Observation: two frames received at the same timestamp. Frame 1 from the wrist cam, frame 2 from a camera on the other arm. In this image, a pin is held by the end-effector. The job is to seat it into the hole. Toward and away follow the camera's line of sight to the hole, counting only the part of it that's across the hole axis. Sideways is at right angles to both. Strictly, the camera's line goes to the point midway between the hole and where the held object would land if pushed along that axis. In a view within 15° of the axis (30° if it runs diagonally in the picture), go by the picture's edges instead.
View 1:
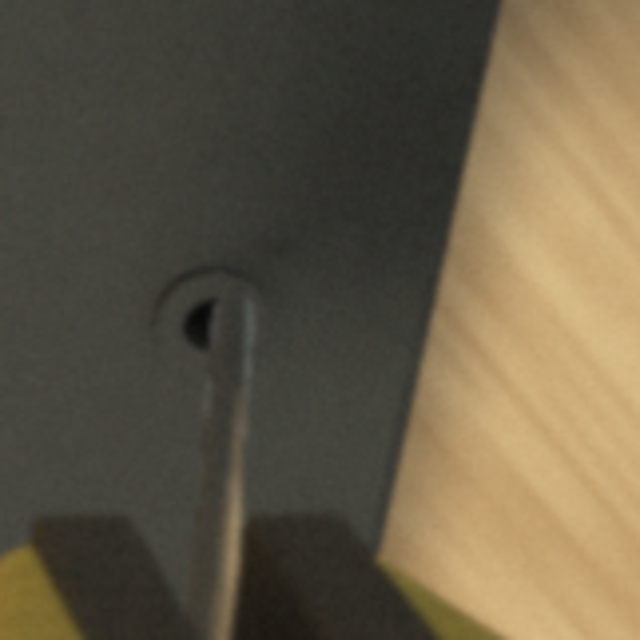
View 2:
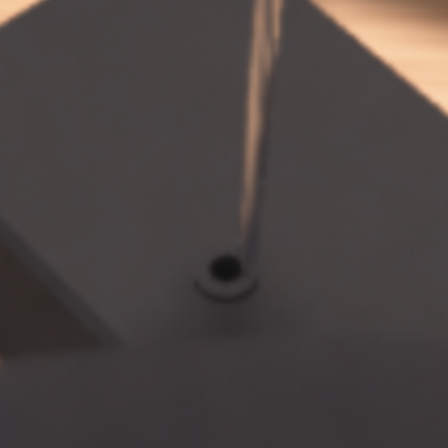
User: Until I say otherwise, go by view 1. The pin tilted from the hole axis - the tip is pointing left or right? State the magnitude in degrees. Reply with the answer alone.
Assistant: Right, 14°
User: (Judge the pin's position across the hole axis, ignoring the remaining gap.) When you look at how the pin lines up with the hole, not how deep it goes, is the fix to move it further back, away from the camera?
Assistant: Yes
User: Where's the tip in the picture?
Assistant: (236, 286)
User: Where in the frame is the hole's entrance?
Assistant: (211, 325)
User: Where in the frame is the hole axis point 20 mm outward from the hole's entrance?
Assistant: (265, 425)
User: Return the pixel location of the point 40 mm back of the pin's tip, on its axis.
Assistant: (212, 572)
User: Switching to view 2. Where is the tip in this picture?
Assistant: (246, 275)
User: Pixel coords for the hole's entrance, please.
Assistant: (226, 268)
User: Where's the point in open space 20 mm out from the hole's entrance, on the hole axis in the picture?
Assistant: (222, 169)
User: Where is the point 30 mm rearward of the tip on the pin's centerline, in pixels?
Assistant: (262, 74)
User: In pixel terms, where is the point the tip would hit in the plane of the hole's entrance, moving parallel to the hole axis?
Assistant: (246, 292)
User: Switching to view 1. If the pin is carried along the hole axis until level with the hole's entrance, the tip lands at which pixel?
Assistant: (227, 271)
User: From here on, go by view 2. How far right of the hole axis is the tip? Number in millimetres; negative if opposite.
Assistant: 2.4
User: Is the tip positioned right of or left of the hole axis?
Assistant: Right
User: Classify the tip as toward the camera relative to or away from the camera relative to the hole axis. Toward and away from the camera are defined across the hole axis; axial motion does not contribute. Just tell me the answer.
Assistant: Toward
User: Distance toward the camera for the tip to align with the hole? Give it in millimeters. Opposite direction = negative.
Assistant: -3.6
